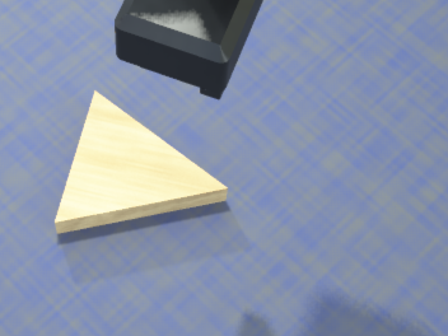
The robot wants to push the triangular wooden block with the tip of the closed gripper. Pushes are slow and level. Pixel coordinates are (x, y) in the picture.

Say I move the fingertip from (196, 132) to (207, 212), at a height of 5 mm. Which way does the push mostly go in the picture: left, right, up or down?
down

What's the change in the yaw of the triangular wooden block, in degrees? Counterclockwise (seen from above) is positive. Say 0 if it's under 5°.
-21
